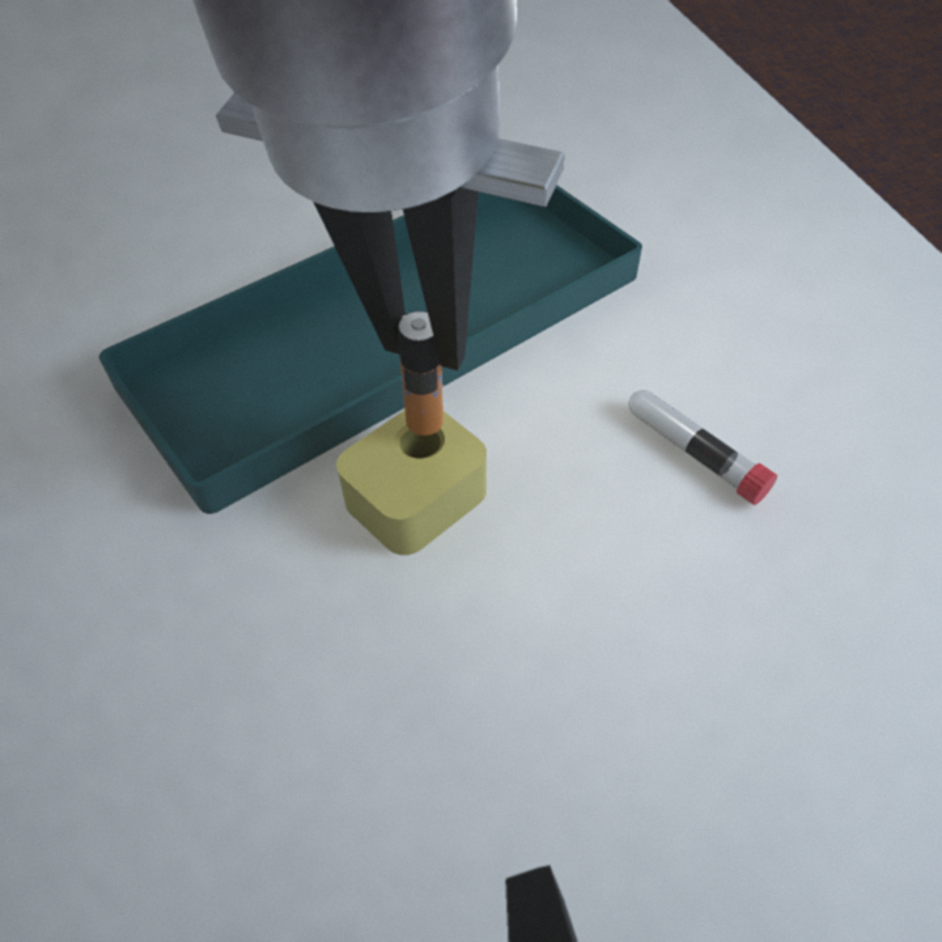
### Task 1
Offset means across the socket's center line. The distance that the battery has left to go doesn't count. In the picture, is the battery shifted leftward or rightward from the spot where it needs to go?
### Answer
It's shifted rightward.
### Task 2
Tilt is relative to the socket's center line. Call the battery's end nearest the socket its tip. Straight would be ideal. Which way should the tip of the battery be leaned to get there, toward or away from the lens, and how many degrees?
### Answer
Toward the lens, 2.8°
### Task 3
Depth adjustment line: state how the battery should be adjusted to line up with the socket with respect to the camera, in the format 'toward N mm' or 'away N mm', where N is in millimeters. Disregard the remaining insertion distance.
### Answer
toward 4 mm
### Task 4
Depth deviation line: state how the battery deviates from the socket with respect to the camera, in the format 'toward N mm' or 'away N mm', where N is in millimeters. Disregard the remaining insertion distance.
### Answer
away 4 mm
